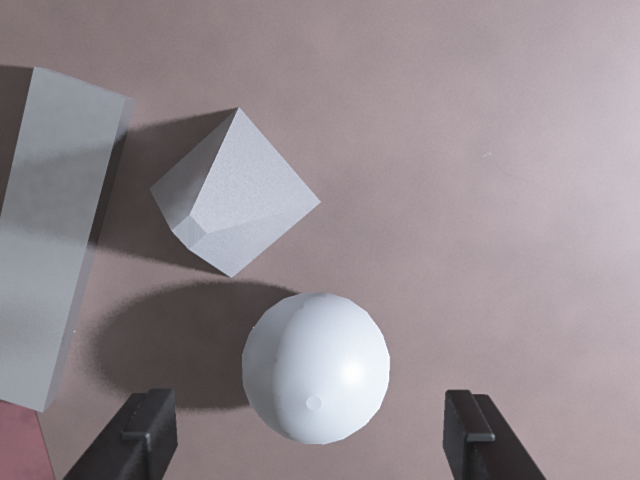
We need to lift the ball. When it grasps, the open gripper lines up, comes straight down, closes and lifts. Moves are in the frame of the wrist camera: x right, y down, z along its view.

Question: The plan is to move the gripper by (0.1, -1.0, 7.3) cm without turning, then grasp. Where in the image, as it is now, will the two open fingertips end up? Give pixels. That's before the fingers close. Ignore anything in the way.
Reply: (228, 331) and (403, 331)

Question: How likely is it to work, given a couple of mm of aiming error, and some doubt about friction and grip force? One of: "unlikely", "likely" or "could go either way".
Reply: likely

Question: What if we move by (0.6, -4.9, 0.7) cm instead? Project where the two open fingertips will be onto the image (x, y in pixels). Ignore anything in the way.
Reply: (206, 231) and (460, 230)

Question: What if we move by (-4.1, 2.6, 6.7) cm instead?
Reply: (117, 429) and (297, 430)

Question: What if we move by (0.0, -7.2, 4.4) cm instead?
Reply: (210, 163) and (413, 162)
